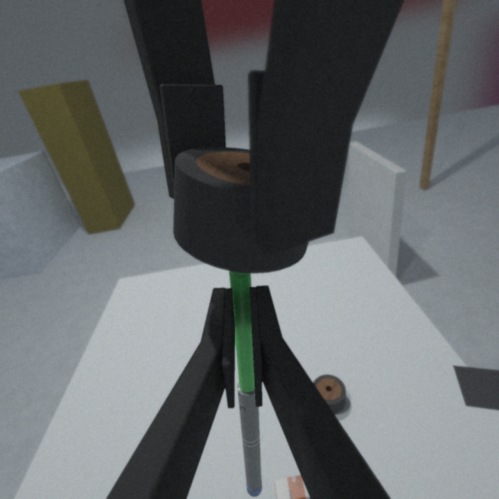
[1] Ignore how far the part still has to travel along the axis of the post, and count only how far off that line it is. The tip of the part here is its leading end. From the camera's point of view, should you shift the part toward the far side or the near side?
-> The far side
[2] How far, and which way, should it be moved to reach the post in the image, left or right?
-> 1 mm left
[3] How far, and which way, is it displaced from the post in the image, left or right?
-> 1 mm right
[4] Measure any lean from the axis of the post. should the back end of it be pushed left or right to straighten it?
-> left
